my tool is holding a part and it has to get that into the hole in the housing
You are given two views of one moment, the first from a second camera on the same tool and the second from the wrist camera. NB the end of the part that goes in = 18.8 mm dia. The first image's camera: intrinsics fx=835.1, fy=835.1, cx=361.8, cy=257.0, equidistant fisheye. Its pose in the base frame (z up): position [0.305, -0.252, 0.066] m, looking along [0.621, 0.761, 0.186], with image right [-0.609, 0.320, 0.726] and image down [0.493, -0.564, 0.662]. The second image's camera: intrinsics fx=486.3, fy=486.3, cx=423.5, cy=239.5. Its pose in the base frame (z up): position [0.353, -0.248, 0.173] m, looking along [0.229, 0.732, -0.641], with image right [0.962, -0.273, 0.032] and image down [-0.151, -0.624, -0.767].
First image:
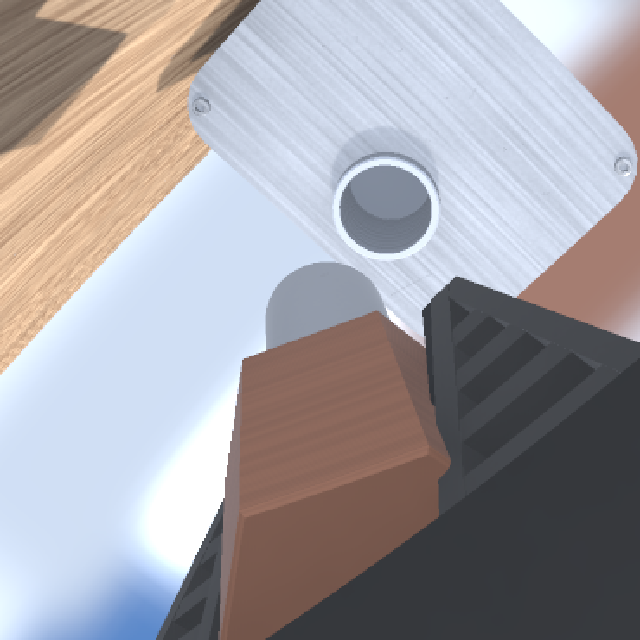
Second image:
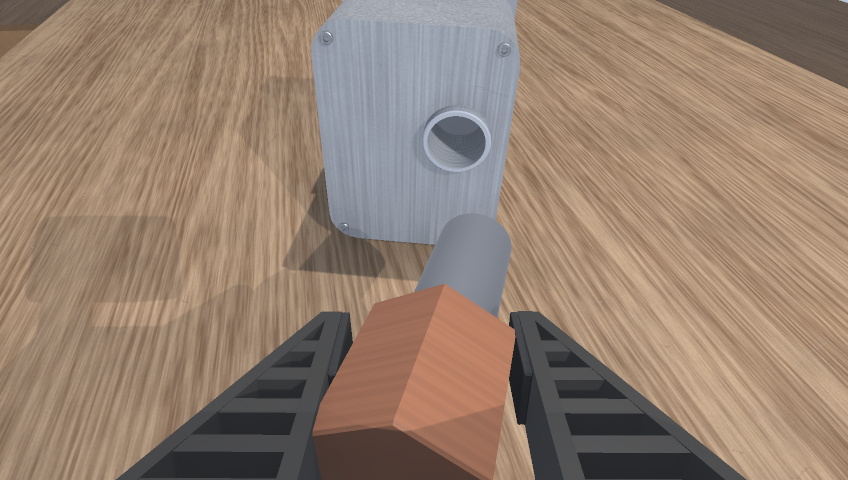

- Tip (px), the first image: (325, 318)
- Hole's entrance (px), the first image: (385, 210)
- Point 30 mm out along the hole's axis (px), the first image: (377, 260)
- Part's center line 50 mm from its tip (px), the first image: (363, 496)
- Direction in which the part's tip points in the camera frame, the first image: [-0.12, -0.30, 0.95]
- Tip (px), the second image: (474, 245)
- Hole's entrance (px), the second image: (456, 143)
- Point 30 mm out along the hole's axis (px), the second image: (451, 194)
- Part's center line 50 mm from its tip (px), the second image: (424, 398)
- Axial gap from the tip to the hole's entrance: 47.9 mm
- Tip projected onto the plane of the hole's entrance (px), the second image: (477, 152)
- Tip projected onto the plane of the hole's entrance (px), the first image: (351, 224)
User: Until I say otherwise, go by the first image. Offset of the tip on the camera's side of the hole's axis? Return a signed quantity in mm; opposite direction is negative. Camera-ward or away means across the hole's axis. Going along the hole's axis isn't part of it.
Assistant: -4.8
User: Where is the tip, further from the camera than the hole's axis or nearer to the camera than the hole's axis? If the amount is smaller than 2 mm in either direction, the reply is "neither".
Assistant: Further
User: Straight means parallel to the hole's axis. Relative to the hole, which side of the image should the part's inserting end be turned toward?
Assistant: Right
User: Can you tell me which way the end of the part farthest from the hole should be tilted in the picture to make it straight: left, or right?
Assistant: Left
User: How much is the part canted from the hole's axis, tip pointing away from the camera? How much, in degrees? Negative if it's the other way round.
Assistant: +5
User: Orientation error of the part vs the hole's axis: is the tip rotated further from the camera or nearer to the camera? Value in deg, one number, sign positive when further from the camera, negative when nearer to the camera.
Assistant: +5
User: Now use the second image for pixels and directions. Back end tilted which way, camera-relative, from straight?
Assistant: Toward the camera.
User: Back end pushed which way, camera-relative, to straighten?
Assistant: Away from the camera.
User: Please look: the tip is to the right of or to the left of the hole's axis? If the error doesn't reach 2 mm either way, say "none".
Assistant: Right
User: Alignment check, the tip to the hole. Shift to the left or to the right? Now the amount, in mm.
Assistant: Left, 7.2 mm
